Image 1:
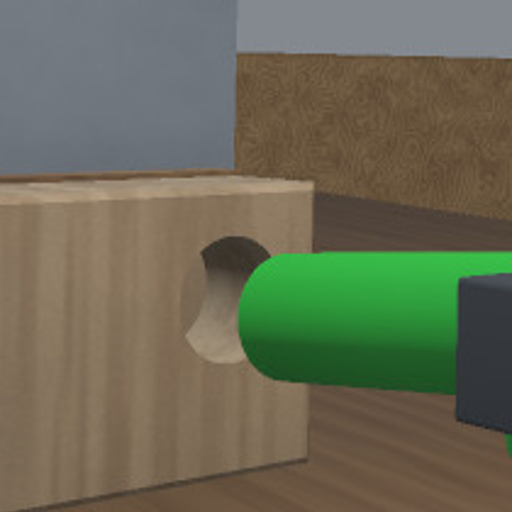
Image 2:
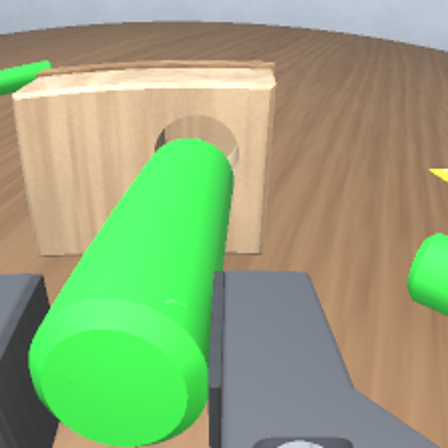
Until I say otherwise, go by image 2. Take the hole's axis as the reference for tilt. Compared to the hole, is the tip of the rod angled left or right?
Right.
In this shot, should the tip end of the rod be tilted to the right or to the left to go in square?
It should be tilted to the left.
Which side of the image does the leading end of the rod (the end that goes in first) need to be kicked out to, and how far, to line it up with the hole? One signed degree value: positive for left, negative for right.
3°
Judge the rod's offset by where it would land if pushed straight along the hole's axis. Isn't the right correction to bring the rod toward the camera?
Yes
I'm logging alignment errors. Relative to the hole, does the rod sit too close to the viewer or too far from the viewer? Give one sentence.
It sits too far from the viewer.
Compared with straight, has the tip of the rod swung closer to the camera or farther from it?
farther
